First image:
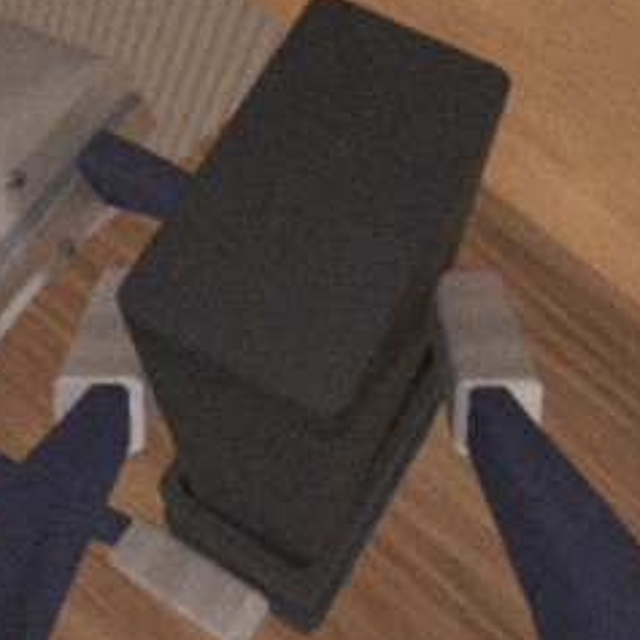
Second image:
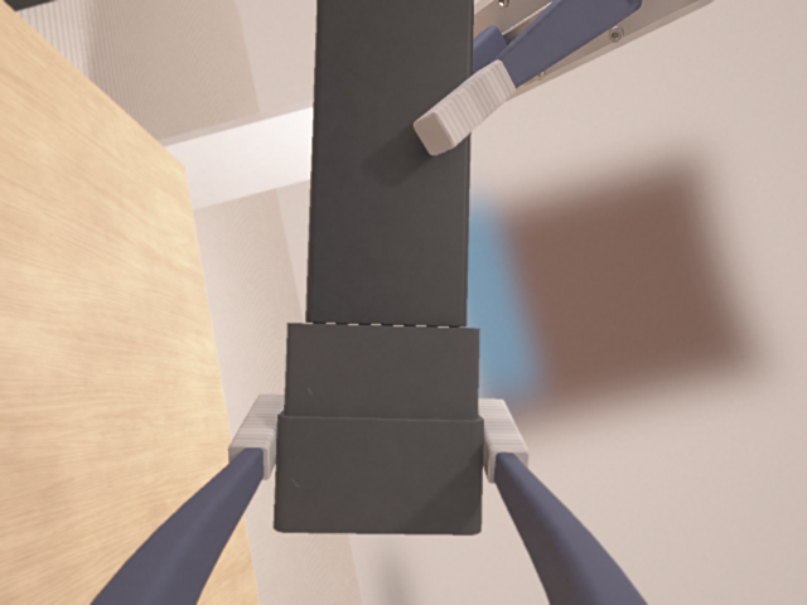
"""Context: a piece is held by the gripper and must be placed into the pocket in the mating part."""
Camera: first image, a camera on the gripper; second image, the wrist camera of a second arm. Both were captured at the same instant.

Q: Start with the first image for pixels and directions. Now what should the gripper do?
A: Twist the piece 4 deg clockwise, as seen from its rear end. Then push it straight in.

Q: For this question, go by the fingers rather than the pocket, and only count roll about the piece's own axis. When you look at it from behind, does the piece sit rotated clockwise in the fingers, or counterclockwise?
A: clockwise

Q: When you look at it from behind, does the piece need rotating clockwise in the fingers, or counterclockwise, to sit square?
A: counterclockwise
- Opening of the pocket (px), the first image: x=312, y=412
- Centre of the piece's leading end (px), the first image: x=314, y=413
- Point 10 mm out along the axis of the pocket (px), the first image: x=313, y=396
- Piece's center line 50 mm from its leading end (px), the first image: x=319, y=313
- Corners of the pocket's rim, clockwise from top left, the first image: x=316, y=269, x=443, y=345, x=308, y=578, x=171, y=485
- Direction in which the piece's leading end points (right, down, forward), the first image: [-0.04, 0.53, 0.85]
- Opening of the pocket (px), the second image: x=384, y=325
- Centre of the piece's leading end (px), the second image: x=384, y=324
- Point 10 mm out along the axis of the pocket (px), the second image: x=385, y=289
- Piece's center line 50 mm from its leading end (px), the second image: x=389, y=149
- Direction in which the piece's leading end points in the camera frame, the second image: [-0.03, 1.00, -0.04]
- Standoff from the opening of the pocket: 0.2 mm
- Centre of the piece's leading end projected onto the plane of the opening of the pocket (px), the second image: x=384, y=325
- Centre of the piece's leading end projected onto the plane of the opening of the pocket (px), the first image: x=314, y=413

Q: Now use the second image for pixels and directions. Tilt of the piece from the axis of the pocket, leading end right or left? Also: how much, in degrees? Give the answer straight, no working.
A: 0 deg
